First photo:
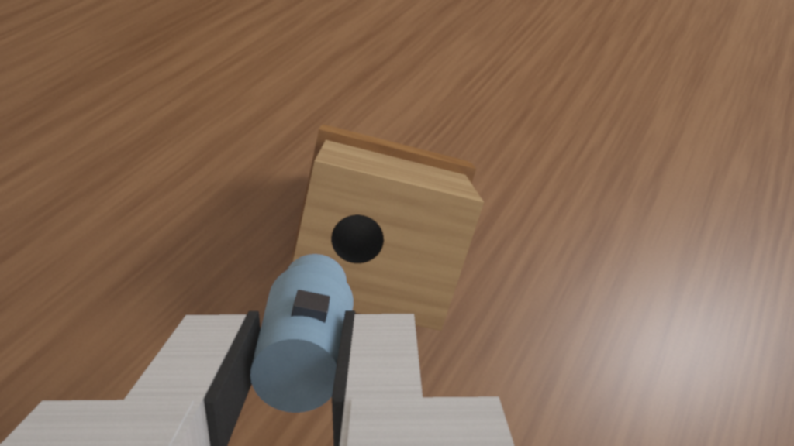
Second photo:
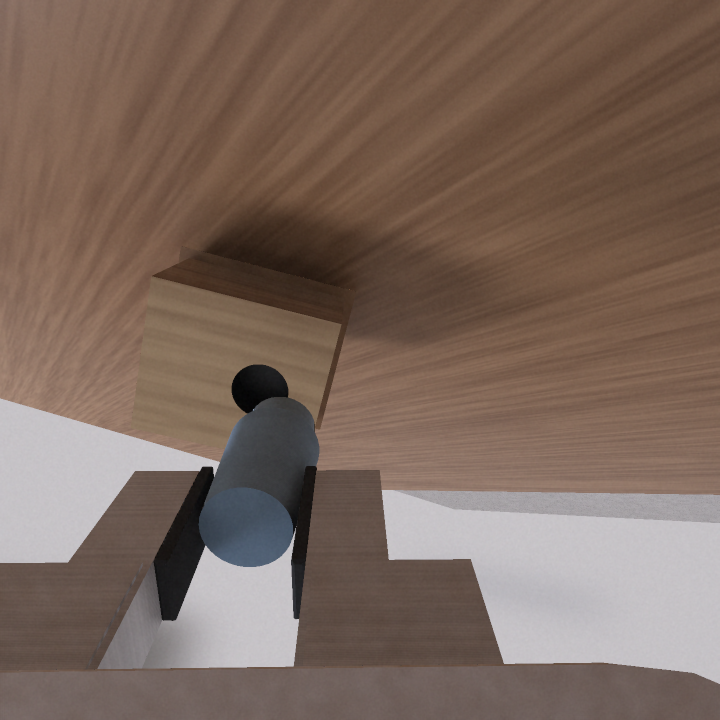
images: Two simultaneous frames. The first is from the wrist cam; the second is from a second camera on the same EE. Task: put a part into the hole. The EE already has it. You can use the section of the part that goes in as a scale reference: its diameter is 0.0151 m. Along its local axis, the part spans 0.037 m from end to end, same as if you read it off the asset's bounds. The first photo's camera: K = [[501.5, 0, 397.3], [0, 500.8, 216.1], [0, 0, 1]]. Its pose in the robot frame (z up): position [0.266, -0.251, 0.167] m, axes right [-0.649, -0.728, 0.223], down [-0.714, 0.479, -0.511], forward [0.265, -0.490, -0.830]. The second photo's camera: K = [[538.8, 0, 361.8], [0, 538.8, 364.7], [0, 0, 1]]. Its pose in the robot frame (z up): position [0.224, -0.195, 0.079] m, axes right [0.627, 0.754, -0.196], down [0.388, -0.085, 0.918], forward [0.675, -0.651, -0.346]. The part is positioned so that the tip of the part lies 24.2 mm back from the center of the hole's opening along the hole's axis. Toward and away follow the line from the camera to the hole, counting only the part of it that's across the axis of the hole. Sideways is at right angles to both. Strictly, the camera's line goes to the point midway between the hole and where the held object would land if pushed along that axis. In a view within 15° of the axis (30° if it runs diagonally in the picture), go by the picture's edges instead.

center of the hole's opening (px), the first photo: [357, 239]
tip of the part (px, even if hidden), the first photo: [315, 281]
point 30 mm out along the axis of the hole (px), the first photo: [352, 286]
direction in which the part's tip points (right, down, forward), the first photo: [-0.06, -0.32, 0.95]
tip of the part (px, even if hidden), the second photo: [282, 426]
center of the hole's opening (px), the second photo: [260, 391]
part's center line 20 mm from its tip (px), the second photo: [266, 472]
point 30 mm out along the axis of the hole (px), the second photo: [235, 443]
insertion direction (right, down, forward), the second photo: [0.00, -0.33, 0.94]
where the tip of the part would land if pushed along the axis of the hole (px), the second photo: [294, 386]
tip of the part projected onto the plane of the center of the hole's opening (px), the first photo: [325, 243]
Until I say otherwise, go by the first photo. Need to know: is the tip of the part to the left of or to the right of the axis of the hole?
left
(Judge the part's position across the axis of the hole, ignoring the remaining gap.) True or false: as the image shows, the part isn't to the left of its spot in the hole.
False
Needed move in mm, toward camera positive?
3.1 mm
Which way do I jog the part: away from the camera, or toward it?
toward
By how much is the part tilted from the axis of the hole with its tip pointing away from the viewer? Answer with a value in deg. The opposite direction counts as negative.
0.4
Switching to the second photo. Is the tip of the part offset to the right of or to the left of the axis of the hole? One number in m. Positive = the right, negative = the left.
0.0082
